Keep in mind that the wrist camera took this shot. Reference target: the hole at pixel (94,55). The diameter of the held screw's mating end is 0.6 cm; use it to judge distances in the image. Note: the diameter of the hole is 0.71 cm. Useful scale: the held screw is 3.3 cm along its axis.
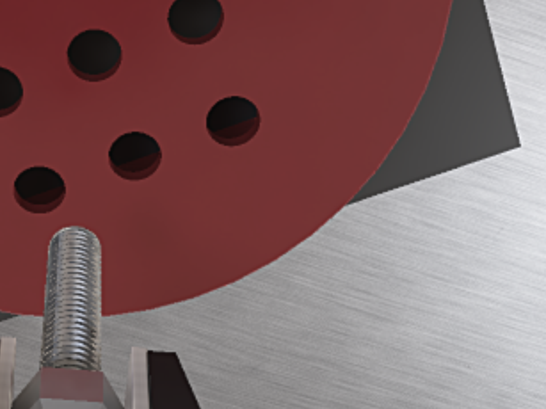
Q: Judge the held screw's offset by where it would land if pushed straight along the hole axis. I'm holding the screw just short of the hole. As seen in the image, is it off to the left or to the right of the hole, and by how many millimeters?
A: To the left, 3.2 mm

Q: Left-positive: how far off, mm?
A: 3.2 mm

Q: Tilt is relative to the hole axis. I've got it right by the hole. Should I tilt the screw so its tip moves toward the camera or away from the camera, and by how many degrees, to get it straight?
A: Tip away from the camera, 3.2°

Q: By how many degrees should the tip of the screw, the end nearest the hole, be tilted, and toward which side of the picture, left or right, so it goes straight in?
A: 1.7° to the left

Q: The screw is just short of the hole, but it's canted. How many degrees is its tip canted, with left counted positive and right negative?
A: -1.7°

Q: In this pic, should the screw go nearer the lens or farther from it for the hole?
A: Nearer
